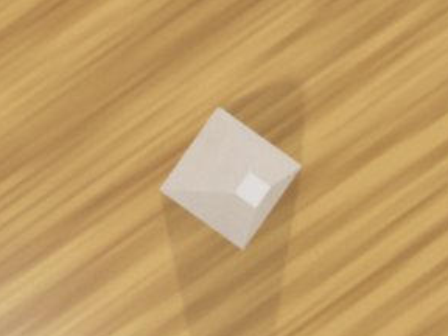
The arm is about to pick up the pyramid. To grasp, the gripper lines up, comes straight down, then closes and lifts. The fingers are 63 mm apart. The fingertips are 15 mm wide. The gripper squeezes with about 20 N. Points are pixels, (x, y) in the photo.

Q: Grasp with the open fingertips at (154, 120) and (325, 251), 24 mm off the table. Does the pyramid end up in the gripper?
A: Yes.
